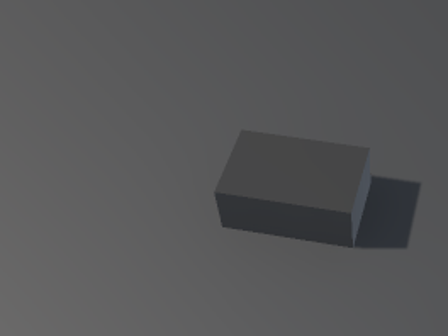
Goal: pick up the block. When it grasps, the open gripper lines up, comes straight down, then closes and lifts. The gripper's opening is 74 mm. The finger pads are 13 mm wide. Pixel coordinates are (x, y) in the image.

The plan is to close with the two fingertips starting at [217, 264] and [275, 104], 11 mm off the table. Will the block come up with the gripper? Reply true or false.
true
